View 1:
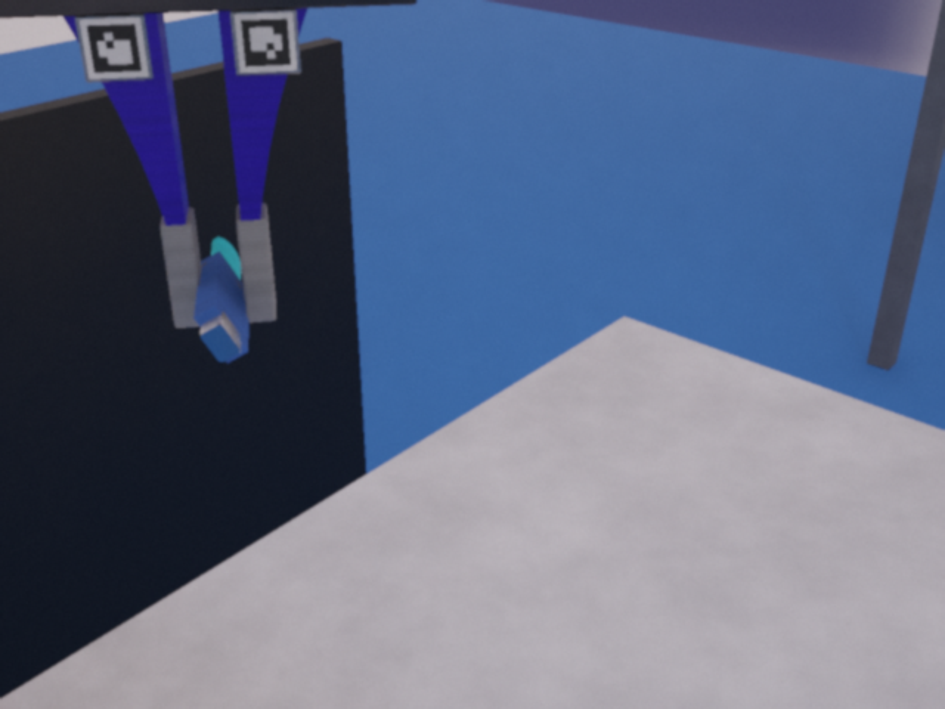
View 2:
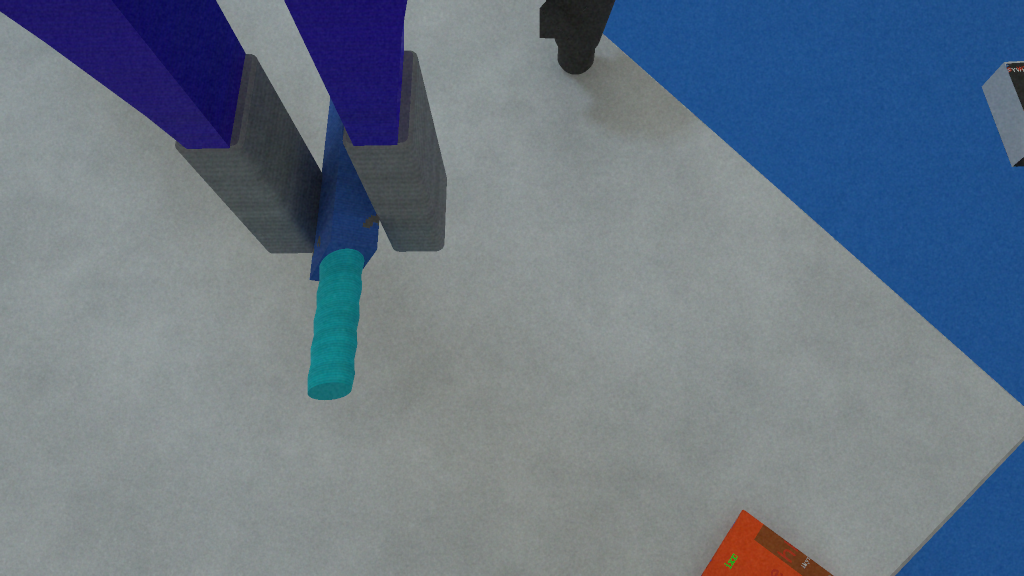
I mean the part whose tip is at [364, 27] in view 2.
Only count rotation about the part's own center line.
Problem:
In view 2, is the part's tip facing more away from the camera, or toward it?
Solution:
Away
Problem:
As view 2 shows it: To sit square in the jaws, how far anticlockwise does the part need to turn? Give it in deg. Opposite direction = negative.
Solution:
+27
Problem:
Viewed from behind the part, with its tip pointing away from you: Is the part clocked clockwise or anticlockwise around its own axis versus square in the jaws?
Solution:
Clockwise
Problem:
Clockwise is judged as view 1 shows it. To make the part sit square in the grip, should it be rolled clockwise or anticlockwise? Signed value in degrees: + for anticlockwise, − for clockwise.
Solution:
-27
